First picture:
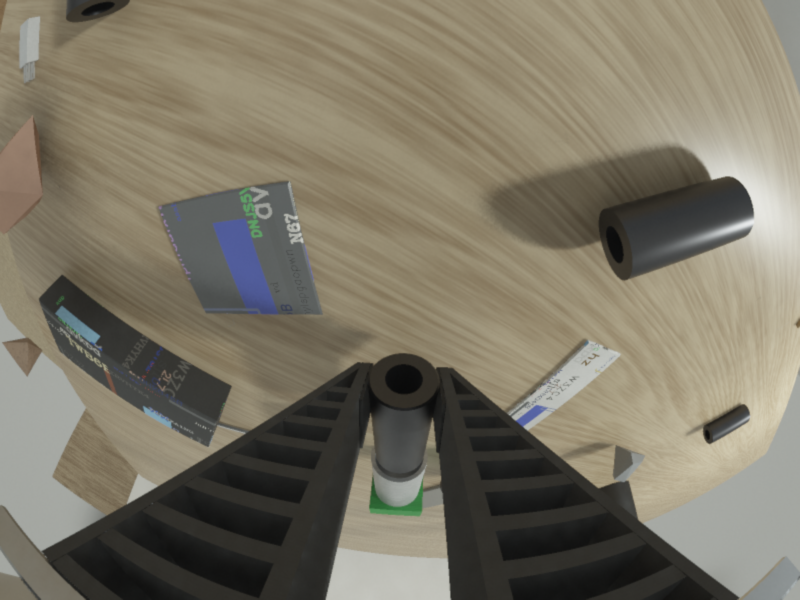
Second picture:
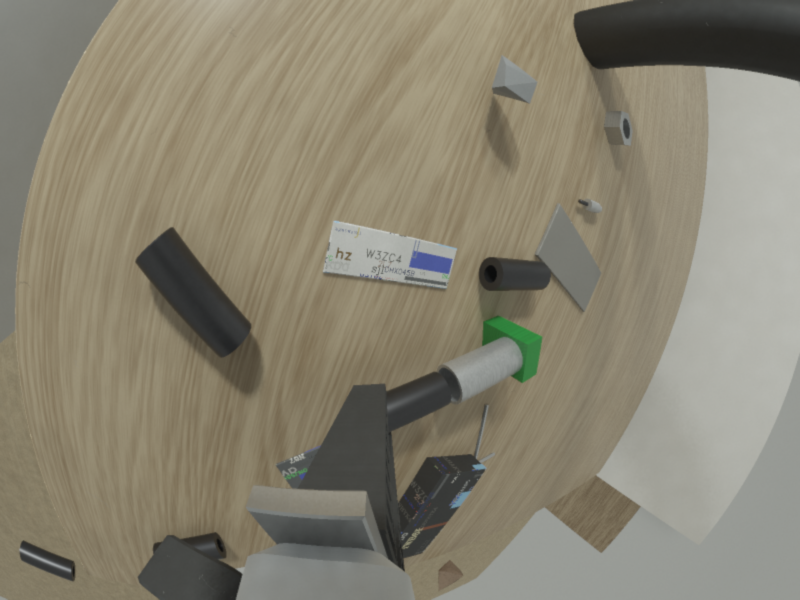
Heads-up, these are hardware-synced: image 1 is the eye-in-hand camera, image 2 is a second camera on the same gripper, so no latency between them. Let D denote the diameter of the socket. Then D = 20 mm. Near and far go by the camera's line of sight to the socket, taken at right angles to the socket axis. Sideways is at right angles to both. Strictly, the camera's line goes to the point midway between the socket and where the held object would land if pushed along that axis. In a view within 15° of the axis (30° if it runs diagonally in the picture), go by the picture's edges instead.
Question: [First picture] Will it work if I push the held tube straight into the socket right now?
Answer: Yes. It's lined up and straight, so push it straight in.
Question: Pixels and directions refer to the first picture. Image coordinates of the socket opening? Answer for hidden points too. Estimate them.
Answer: (399, 456)
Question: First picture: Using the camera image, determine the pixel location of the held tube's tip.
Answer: (399, 450)
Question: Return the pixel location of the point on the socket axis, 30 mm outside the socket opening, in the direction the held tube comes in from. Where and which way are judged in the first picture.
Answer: (401, 423)
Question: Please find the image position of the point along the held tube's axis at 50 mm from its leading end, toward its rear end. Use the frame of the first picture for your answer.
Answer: (403, 379)
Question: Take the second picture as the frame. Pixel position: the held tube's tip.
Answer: (440, 388)
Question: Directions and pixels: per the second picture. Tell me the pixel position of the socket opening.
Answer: (448, 384)
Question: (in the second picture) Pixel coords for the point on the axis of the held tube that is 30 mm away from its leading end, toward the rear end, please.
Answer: (390, 410)
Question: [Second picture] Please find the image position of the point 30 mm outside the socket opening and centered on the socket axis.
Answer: (400, 406)
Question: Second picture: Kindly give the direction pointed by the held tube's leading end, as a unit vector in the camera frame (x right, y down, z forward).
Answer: [0.87, -0.25, 0.42]
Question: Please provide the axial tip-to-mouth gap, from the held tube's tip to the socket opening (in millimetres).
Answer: 5.5 mm
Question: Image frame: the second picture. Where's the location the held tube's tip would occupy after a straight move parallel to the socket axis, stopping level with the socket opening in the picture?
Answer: (448, 384)
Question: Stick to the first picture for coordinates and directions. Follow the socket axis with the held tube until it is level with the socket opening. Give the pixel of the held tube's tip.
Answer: (399, 455)
